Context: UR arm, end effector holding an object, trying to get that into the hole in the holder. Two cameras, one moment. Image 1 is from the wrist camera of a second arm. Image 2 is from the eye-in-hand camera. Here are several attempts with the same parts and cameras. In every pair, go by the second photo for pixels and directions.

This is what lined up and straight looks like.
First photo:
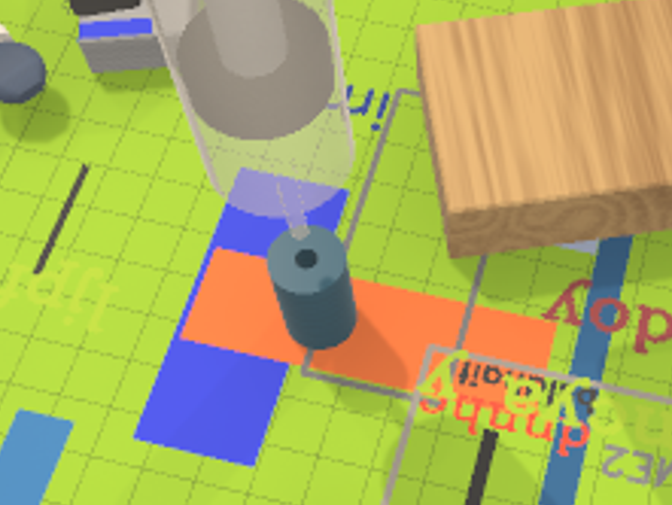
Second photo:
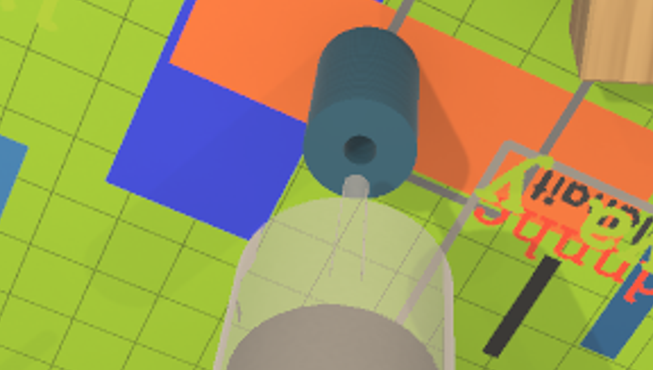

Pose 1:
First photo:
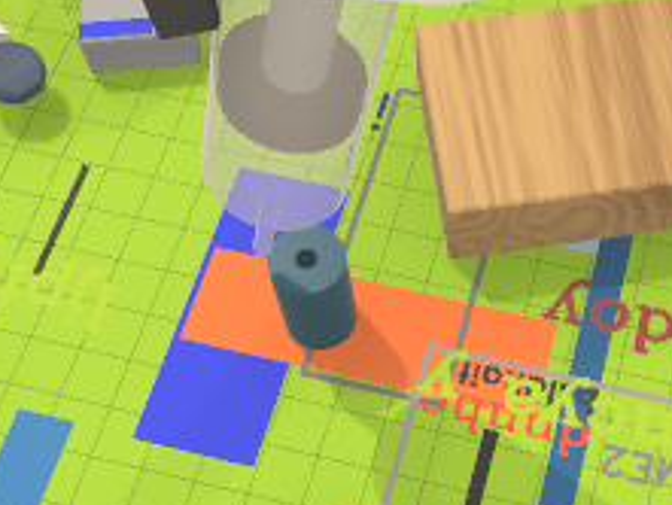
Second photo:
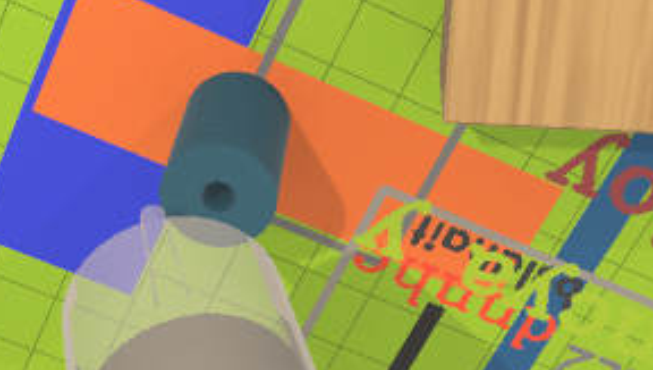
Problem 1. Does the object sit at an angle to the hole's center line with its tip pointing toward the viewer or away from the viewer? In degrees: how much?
5.8 deg away
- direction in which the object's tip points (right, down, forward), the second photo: [-0.30, -0.44, 0.85]
